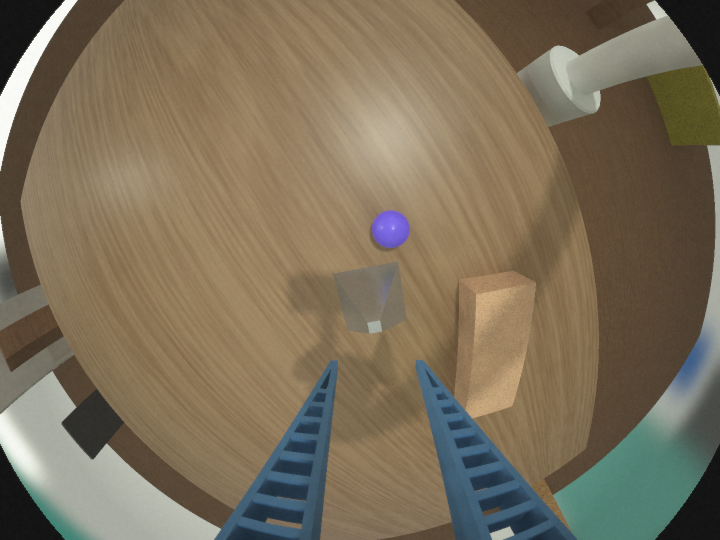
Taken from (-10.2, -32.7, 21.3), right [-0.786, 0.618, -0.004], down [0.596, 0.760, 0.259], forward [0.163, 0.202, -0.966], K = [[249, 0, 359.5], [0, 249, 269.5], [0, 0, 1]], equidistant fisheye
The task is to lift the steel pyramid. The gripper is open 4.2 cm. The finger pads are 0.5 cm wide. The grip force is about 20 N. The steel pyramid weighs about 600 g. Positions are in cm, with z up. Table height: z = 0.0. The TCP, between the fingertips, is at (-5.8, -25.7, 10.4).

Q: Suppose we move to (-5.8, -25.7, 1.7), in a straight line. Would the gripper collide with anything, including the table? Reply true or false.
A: true

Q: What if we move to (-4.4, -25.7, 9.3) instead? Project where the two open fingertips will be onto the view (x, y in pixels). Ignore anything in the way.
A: (321, 364) and (391, 365)

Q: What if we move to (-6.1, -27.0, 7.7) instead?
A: (331, 323) and (399, 323)
